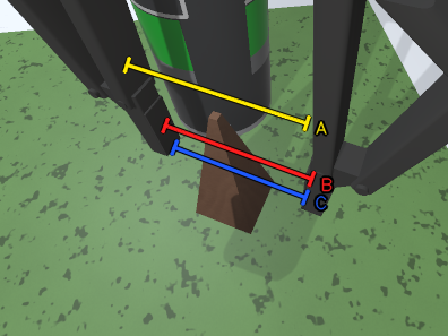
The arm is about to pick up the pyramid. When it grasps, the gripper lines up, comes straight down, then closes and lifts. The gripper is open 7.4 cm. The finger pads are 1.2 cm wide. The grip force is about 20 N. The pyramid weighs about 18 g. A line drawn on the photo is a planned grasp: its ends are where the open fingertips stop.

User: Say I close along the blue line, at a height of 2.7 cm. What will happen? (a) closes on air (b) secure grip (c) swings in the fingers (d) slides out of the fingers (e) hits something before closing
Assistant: b
